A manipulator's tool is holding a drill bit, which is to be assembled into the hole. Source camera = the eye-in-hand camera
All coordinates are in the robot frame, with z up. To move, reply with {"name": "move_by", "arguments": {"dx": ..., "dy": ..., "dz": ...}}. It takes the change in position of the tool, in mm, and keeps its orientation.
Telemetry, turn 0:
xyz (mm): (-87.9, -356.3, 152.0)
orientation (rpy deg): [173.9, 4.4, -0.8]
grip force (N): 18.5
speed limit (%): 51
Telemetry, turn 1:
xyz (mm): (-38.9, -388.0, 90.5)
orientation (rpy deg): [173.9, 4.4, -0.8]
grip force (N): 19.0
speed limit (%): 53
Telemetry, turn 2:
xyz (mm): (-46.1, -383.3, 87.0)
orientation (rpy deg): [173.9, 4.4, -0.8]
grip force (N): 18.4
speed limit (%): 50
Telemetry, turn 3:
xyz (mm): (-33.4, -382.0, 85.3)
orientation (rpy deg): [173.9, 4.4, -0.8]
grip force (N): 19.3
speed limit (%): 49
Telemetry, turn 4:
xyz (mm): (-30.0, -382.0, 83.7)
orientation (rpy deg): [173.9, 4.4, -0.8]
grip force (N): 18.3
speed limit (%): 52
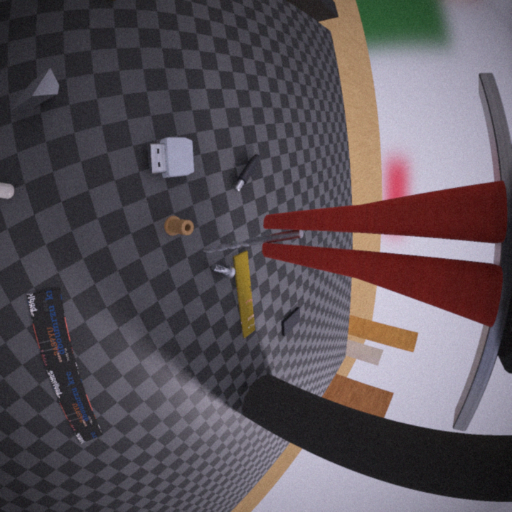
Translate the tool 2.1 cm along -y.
{"name": "move_by", "arguments": {"dx": 0.0, "dy": -21.0, "dz": 0.0}}
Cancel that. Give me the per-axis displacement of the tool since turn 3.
(3.4, 0.0, -1.6)
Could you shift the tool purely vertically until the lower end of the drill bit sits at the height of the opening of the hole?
{"name": "move_by", "arguments": {"dx": 0.0, "dy": 0.0, "dz": -17.0}}
